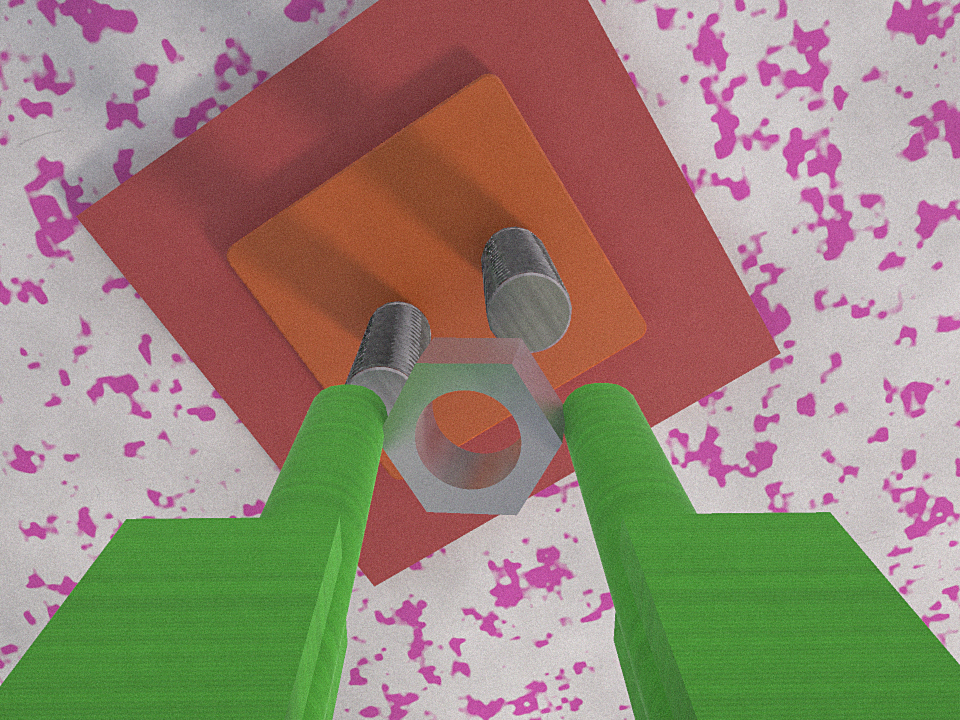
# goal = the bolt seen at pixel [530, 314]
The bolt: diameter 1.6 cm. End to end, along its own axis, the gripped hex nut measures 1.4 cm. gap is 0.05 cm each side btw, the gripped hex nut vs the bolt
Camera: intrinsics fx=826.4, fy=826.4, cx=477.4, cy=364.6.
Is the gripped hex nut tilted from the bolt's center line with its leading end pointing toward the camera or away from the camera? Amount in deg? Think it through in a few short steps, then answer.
Leading end at (480, 408)
10 mm back along its center line: (471, 431)
If it were straight, that would be at (482, 432)
The difference has a component of 1.7 px toward the camera
At about 5.72 px/mm, that's 1.7 / 5.72 = 0.3 mm
Its tail end leans asin(0.3 / 10) = 2° that way, so its leading end points away from the camera
Answer: 2° away
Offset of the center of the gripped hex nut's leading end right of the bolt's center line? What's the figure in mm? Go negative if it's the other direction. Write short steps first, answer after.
Leading end at (480, 408), bolt at (530, 314)
Gap along the axis ≈ 14.4 mm
Pushed straight on, it lands at (479, 379)
Its miss has a component of 60.8 px left
Scale that way ≈ 5.38 px/mm
Offset = 60.8 / 5.38 = 11.3 mm
Answer: -11.3
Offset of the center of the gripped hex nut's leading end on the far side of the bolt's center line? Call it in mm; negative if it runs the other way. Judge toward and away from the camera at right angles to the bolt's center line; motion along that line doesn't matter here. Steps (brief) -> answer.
Leading end at (480, 408), bolt at (530, 314)
Gap along the axis ≈ 14.4 mm
Pushed straight on, it lands at (479, 379)
Its miss has a component of 56.6 px away from the camera
Scale that way ≈ 5.11 px/mm
Offset = 56.6 / 5.11 = 11.1 mm
Answer: 11.1
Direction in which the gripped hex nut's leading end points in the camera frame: [0.16, -0.32, 0.93]
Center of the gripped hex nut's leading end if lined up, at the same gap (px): (536, 337)
